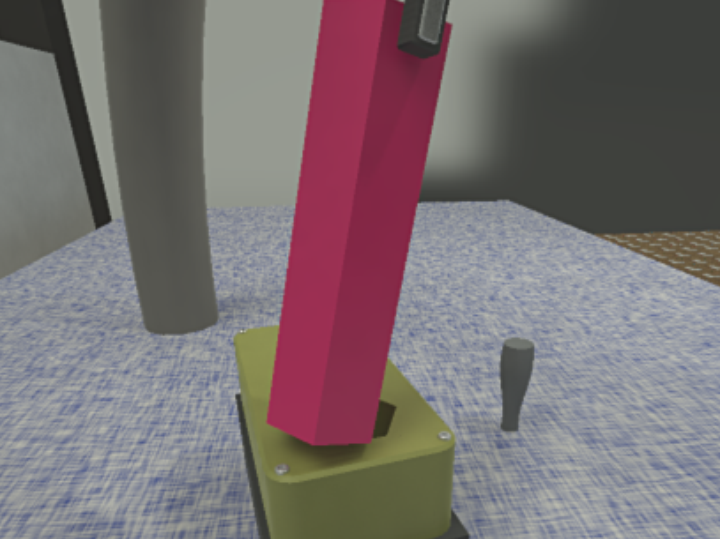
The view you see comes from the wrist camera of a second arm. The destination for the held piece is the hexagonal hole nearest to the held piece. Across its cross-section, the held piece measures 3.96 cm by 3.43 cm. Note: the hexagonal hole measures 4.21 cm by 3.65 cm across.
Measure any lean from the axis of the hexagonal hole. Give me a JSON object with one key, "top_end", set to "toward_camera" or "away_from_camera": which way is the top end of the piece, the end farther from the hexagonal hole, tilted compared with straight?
{"top_end": "away_from_camera"}

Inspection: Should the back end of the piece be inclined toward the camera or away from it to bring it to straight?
The back end should be inclined 9° toward the camera.

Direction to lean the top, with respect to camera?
Toward the camera.

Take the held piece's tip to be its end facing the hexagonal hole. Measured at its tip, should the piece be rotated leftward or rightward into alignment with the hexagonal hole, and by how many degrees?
Rightward, 12°

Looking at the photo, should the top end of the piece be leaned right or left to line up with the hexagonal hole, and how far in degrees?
Left, 12°

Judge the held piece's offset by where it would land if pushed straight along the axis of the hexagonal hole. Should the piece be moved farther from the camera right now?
Yes

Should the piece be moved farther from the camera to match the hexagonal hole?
Yes

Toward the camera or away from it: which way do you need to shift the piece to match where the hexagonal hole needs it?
Away

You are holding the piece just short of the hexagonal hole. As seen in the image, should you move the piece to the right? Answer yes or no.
Yes

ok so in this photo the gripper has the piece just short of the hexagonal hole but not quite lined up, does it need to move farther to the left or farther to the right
farther to the right

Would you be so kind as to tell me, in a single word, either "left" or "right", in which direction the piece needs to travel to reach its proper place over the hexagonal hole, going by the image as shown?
right

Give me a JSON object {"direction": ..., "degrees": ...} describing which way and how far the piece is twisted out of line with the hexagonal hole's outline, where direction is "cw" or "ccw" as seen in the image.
{"direction": "ccw", "degrees": 8}

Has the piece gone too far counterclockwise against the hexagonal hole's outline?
Yes

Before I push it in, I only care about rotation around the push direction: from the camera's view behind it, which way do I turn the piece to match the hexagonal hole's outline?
Clockwise
